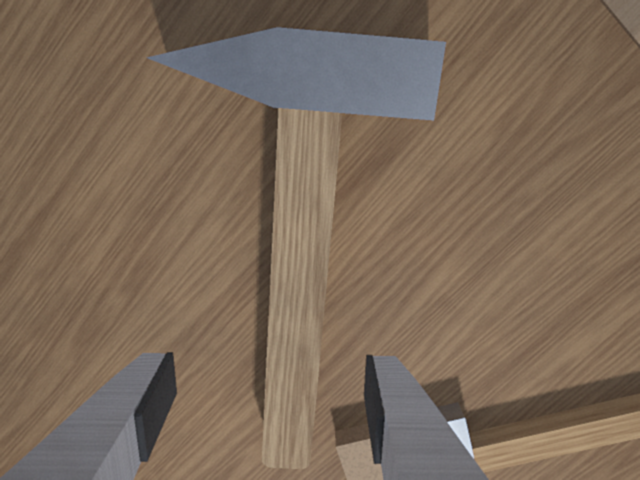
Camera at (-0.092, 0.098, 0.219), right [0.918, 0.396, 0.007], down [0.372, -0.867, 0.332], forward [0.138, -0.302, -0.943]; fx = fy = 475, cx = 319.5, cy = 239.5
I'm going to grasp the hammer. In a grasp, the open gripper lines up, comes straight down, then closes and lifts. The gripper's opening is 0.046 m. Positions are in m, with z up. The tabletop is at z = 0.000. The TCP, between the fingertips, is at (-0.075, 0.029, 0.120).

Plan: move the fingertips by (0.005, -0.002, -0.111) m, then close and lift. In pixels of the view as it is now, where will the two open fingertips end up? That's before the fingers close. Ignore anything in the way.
(252, 237) and (350, 239)

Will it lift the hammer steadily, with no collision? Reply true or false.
false

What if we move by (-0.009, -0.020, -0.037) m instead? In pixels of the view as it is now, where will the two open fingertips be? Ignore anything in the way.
(162, 344) and (303, 346)

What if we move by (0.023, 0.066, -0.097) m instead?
(347, 117) and (461, 120)

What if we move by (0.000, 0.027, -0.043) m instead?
(240, 223) and (387, 226)
